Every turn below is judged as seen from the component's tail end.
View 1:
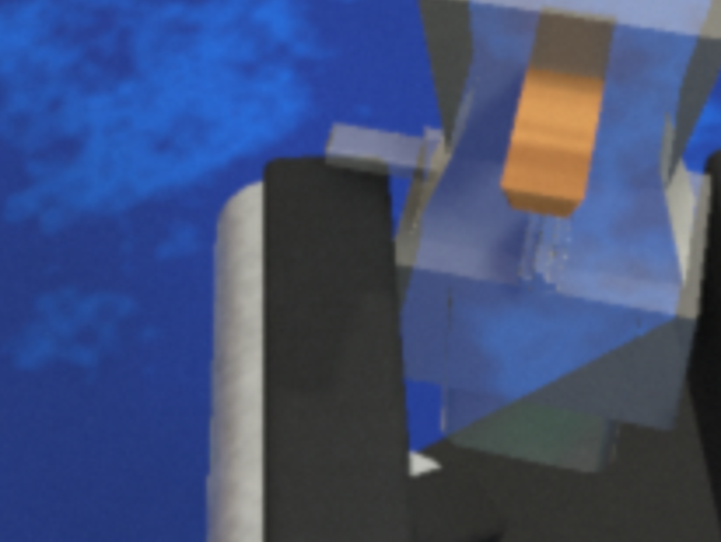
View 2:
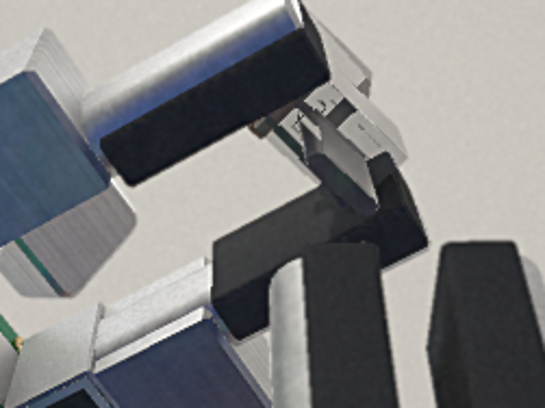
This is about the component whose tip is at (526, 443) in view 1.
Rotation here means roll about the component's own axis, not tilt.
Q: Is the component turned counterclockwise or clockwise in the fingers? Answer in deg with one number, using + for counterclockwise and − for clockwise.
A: -15
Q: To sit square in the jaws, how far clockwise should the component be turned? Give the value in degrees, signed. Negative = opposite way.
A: -15
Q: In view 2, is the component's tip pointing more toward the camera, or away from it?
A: Toward
